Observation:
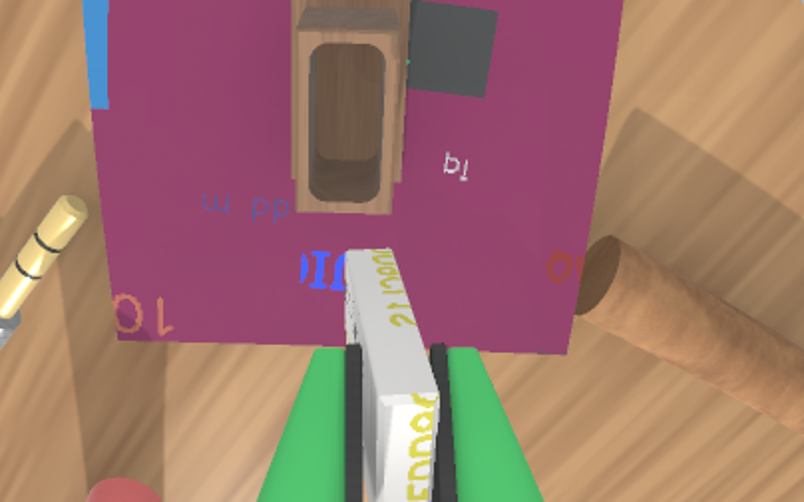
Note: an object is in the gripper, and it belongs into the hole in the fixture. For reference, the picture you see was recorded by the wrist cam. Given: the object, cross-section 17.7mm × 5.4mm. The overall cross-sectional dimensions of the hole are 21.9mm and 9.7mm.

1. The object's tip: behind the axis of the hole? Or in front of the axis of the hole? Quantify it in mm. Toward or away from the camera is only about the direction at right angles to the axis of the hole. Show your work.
Tip at (367, 314), hole at (345, 125)
Gap along the axis ≈ 18.8 mm
Pushed straight in, it lands at (367, 246)
Its miss has a component of 121.0 px away from the viewer
Scale that way ≈ 6.92 px/mm
Offset = 121.0 / 6.92 = 17.5 mm
Answer: 17.5 mm behind

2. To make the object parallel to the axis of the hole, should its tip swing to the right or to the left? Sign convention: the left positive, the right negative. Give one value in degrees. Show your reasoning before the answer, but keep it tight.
Tip at (367, 314)
20 mm back along its center line: (391, 414)
If it were straight, that would be at (367, 415)
The difference has a component of 23.8 px to the right
At about 10.08 px/mm, that's 23.8 / 10.08 = 2.4 mm
Its back end leans asin(2.4 / 20) = 7° that way, so its tip points to the left
Answer: -7

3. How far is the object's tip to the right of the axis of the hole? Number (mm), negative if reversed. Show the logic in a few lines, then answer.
Tip at (367, 314), hole at (345, 125)
Gap along the axis ≈ 18.8 mm
Pushed straight in, it lands at (367, 246)
Its miss has a component of 25.2 px to the right
Scale that way ≈ 7.49 px/mm
Offset = 25.2 / 7.49 = 3.4 mm
Answer: 3.4
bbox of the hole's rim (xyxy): [307, 42, 386, 203]
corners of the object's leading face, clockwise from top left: (349, 252), (386, 250), (384, 371), (350, 373)
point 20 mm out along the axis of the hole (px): (341, 178)
